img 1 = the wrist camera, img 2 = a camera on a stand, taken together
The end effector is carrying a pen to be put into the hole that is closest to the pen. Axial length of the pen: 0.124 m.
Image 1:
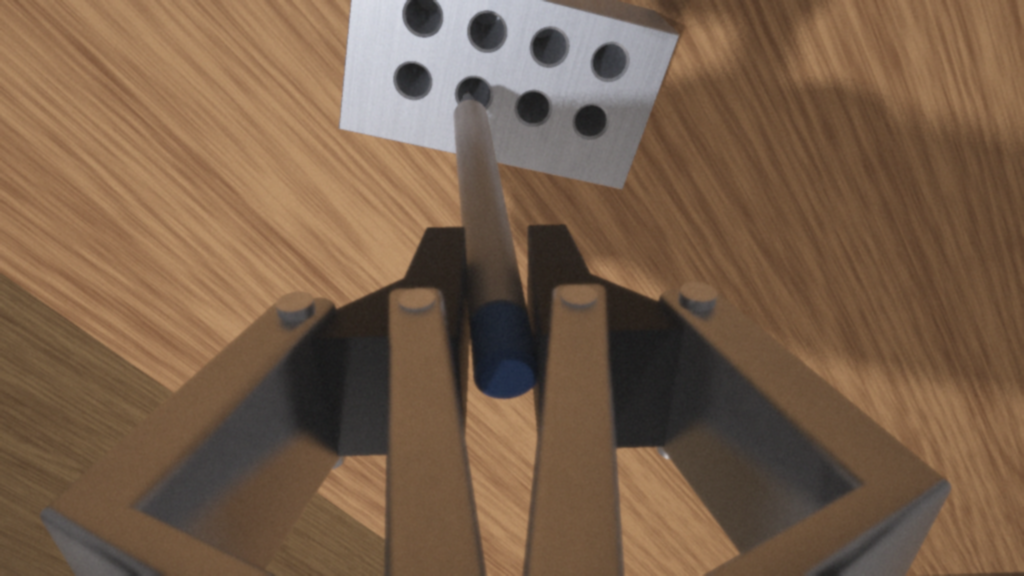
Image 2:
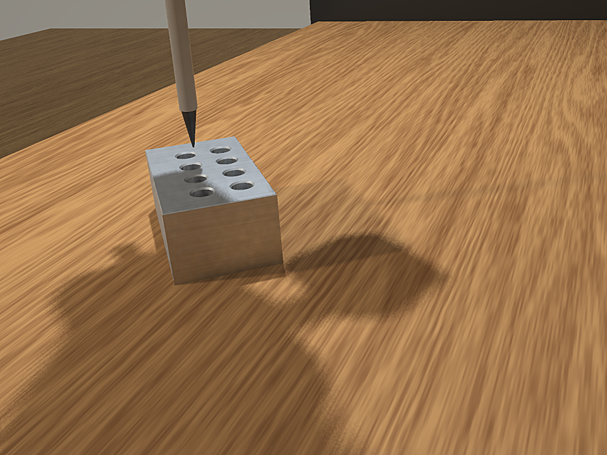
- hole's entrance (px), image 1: x=474, y=95
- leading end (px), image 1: x=466, y=92
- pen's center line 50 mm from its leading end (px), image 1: x=476, y=161
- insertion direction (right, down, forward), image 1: [-0.03, -0.56, 0.83]
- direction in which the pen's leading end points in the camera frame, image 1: [-0.10, -0.57, 0.82]
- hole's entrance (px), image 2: x=190, y=166
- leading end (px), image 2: x=193, y=147
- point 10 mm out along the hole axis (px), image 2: x=188, y=147
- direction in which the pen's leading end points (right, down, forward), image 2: [0.04, 0.87, 0.49]
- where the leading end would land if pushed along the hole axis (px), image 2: x=195, y=163
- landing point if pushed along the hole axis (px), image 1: x=467, y=83
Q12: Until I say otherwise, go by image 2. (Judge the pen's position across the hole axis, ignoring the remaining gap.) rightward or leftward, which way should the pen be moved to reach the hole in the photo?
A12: leftward
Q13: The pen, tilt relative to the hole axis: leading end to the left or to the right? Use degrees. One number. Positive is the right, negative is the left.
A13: -1
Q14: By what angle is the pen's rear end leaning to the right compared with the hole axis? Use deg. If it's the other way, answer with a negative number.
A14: +1
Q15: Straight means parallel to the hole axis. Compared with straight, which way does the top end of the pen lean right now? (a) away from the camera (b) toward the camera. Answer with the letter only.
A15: b
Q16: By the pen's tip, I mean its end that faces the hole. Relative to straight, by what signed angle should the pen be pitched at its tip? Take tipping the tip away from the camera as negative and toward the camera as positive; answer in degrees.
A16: +4°
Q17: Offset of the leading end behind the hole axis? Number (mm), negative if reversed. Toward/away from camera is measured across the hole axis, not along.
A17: +3
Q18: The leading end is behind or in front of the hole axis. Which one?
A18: behind
